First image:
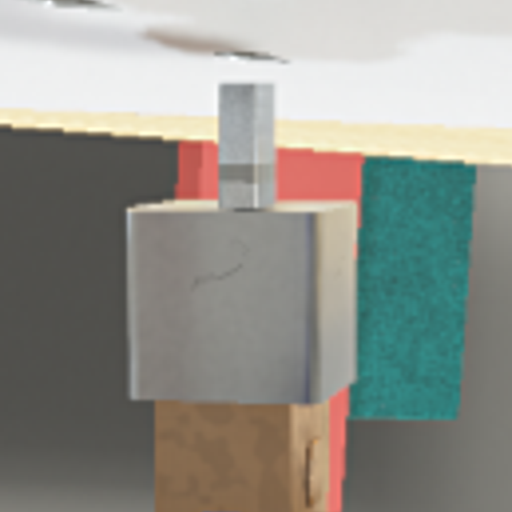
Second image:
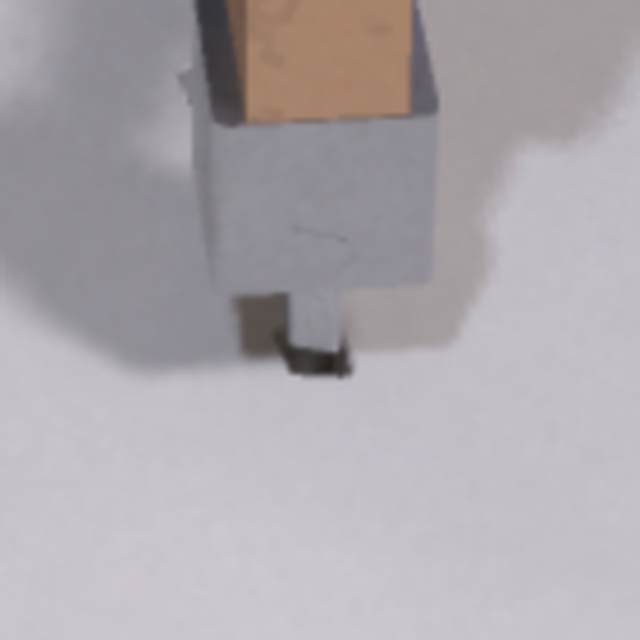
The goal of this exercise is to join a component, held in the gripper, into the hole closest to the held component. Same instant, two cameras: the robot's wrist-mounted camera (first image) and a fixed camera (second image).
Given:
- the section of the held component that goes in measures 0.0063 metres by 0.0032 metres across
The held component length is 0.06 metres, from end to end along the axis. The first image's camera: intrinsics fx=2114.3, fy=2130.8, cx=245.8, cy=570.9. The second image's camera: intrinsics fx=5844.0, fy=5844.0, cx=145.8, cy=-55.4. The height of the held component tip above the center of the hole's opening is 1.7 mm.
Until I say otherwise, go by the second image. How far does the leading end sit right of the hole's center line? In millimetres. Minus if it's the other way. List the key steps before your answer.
Leading end at (309, 323), hole at (312, 347)
Gap along the axis ≈ 1.7 mm
Pushed straight in, it lands at (310, 345)
Its miss has a component of 2.5 px left
Scale that way ≈ 15.78 px/mm
Offset = 2.5 / 15.78 = 0.2 mm
=> -0.2
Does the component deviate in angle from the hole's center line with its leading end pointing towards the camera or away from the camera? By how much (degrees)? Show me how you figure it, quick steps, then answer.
If it were straight, the component would be seen about 55° from end-on
It's seen about 51° from end-on
Its tail end leans 55 - 51 = 4° towards the camera, so its leading end points away from the camera
=> Away, 4°
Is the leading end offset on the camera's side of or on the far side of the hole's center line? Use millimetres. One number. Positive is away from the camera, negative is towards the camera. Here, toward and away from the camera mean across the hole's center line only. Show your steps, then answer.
The second image: leading end at (309, 323), hole at (312, 347)
The first image: leading end at (245, 82), hole at (249, 57)
Let g be the gap along the axis, d the offset away from the second image's camera, and s the offset to the right in the second image
s ≈ -0.2 mm
In the second image it looks 1.5 mm out along the axis: 0.82 g + 0.58 d = 1.5
In the first image it looks 1.7 mm out along the axis: 1.0 g - 0.08 d - 0.01 s = 1.7
Solving: g = 1.7 mm, d = 0.2 mm
=> 0.2
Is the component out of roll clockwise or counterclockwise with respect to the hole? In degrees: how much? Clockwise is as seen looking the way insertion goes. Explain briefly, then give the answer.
Across its leading end, its midline runs from (284, 325) to (334, 322)
Matched to the hole, that would run from (284, 326) to (334, 320)
So it's rolled about 6° clockwise
=> Clockwise, 6°
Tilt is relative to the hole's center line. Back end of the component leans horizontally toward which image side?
Right
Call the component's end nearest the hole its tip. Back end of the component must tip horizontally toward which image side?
Left
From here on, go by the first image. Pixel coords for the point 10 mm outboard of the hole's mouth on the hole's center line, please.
(241, 203)
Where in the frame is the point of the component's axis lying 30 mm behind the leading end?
(244, 506)
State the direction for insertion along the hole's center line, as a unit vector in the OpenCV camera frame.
[0.06, -0.99, -0.16]
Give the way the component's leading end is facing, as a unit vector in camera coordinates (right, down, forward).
[0.00, -0.98, -0.21]
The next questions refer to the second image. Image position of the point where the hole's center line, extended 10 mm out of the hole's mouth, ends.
(308, 216)
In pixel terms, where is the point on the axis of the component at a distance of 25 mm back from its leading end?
(315, 2)
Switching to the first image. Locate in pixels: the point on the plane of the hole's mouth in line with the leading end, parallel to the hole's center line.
(247, 57)
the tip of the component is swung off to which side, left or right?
left
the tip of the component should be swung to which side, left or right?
right
